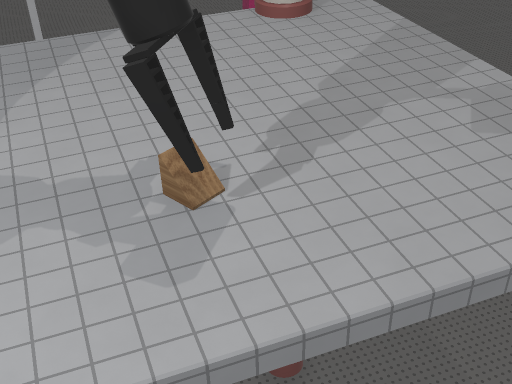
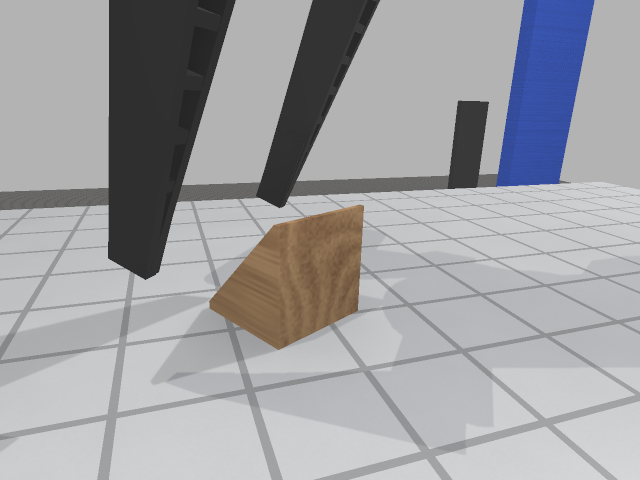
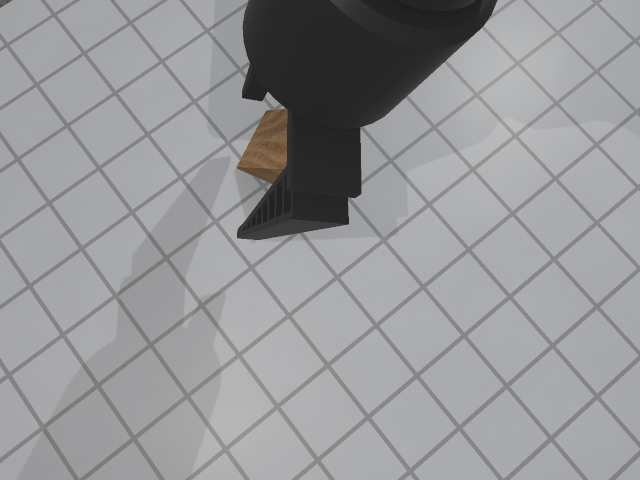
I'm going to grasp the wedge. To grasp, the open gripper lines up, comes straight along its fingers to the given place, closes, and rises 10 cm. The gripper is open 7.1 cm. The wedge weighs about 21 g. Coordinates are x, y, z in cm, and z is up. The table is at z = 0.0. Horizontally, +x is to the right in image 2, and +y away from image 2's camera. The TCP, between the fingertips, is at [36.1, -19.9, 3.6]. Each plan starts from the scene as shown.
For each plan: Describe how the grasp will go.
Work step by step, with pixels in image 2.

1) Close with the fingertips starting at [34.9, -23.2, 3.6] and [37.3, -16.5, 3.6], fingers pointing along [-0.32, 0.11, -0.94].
Open fingertips: [140, 262] and [267, 202]
Their height above the table: 3.6 cm
Way in: clear.
Between the pads: nothing. They close 0.9 cm to the side of it.
Answer: The fingers miss it, and close on air.

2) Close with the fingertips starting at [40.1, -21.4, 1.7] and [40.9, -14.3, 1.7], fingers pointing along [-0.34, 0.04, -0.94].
Open fingertips: [342, 306] and [353, 236]
Their height above the table: 1.7 cm
Way in: clear.
The fingers overlap it by 2.4 cm from their tips.
They meet a corner or a slope.
That's too steep for friction to hold.
Answer: It slips out as the fingers close.
